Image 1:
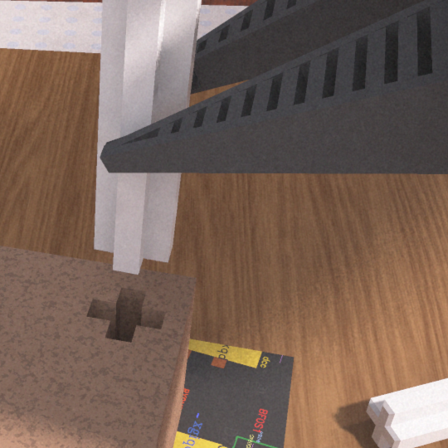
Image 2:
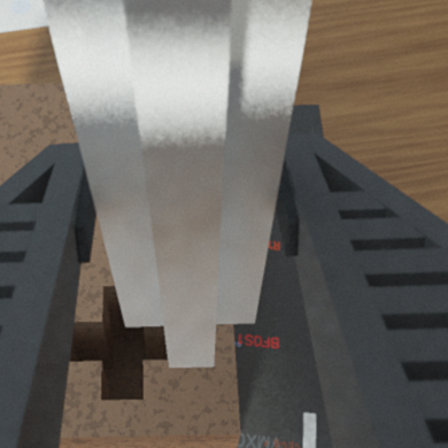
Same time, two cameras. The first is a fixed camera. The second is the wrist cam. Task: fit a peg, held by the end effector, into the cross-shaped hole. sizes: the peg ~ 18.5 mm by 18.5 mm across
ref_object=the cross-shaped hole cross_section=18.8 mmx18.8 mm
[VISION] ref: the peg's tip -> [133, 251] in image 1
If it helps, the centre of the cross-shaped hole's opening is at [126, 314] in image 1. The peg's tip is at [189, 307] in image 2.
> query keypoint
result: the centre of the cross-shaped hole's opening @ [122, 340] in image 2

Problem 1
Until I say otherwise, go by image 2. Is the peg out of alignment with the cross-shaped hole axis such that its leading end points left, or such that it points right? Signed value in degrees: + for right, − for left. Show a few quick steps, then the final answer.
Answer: Leading end at [189, 307]
50 mm back along its center line: [182, 123]
If it were straight, that would be at [195, 111]
The difference has a component of 14.7 px left
At about 10.73 px/mm, that's 14.7 / 10.73 = 1.4 mm
Its back end leans asin(1.4 / 50) = 2° that way, so its leading end points right
=> 2
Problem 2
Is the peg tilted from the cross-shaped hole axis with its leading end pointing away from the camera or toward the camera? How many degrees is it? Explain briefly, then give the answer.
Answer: Leading end at [189, 307]
50 mm back along its center line: [182, 123]
If it were straight, that would be at [195, 111]
The difference has a component of 10.5 px toward the camera
At about 8.89 px/mm, that's 10.5 / 8.89 = 1.2 mm
Its back end leans asin(1.2 / 50) = 1° that way, so its leading end points away from the camera
=> Away, 1°
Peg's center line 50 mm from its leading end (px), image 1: [146, 70]
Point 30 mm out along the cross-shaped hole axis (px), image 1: [130, 217]
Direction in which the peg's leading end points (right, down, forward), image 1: [-0.03, 0.70, 0.72]
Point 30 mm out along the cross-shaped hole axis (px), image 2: [108, 262]
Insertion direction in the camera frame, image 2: [0.03, 0.51, 0.86]
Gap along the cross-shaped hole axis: 11.5 mm
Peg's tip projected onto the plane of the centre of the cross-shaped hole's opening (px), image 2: [188, 333]
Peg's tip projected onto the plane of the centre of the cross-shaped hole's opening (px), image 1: [131, 285]
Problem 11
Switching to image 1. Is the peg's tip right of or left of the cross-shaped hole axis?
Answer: Right
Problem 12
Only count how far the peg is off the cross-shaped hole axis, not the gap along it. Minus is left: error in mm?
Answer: 1.0 mm
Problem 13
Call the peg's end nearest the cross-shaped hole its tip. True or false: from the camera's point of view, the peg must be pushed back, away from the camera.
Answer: False
